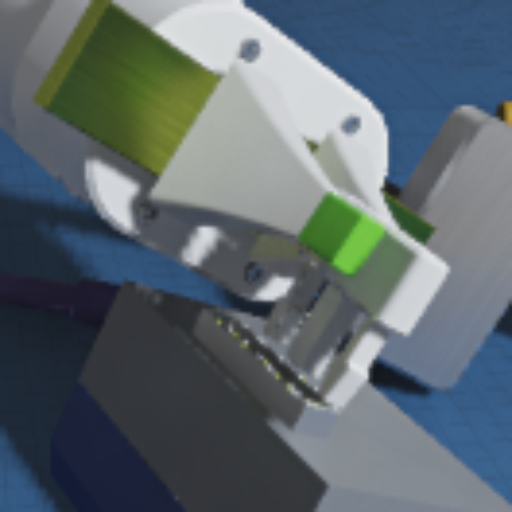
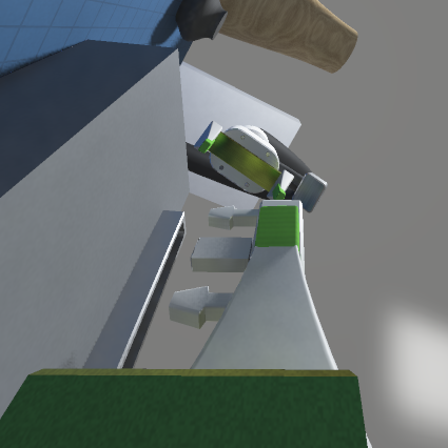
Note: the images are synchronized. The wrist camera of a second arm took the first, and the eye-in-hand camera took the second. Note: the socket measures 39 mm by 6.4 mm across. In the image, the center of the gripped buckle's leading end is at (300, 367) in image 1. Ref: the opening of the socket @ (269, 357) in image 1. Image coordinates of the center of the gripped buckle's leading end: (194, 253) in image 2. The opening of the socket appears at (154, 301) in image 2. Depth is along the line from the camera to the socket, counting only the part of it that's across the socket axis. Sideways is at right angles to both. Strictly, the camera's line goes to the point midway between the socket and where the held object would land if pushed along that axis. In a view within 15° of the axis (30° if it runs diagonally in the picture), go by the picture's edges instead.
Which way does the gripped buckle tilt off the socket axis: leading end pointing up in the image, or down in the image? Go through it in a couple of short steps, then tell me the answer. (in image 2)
Leading end at (194, 253)
30 mm back along its center line: (295, 255)
If it were straight, that would be at (294, 261)
The difference has a component of 6.0 px up in the image
At about 4.03 px/mm, that's 6.0 / 4.03 = 1.5 mm
Its rear end leans asin(1.5 / 30) = 3° that way, so its leading end points down in the image
Final answer: down

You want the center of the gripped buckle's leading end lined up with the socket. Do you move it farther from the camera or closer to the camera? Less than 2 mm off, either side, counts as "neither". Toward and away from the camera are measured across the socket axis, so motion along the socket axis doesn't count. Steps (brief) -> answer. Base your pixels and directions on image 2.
Image 2: leading end at (194, 253), socket at (154, 301)
Image 1: leading end at (300, 367), socket at (269, 357)
Let g be the gap along the axis, d the offset away from image 2's camera, and s the offset downward in image 2
s ≈ -10.9 mm
In image 2 it looks 7.4 mm out along the axis: 0.96 g + 0.28 d + 0.02 s = 7.4
In image 1 it looks 0.9 mm out along the axis: 0.97 g - 0.23 d + 0.09 s = 0.9
Solving: g = 4.6 mm, d = 11.3 mm
Final answer: closer

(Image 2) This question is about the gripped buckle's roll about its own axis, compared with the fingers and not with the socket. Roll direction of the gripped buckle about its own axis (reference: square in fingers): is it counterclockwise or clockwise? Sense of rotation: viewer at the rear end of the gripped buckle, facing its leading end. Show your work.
Across its leading end, its midline runs from (169, 314) to (211, 213)
Square in the fingers, that would run from (171, 324) to (210, 205)
So it's rolled about 13° clockwise
Final answer: clockwise

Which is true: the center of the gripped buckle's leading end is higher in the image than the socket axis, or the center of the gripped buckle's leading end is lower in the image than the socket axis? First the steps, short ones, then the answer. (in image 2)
Leading end at (194, 253), socket at (154, 301)
Gap along the axis ≈ 4.6 mm
Pushed straight in, it lands at (179, 252)
Its miss has a component of 51.6 px up in the image
Scale that way ≈ 4.75 px/mm
Offset = 51.6 / 4.75 = 10.9 mm
Final answer: higher

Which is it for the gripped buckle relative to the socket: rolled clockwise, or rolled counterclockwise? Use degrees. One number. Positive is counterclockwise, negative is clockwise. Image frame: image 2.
-13

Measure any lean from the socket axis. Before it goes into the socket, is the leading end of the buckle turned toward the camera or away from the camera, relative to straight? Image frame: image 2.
away
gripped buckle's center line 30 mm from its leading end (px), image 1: (382, 235)
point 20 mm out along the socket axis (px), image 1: (313, 271)
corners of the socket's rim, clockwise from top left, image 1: (213, 312), (235, 318), (331, 406), (308, 400)
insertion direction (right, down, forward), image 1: [-0.43, 0.85, 0.31]
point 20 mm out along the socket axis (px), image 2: (236, 308)
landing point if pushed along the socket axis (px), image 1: (290, 387)

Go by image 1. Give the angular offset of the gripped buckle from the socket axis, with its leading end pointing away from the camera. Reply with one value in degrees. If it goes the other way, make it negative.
-4

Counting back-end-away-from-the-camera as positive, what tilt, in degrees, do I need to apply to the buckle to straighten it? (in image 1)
-4 degrees
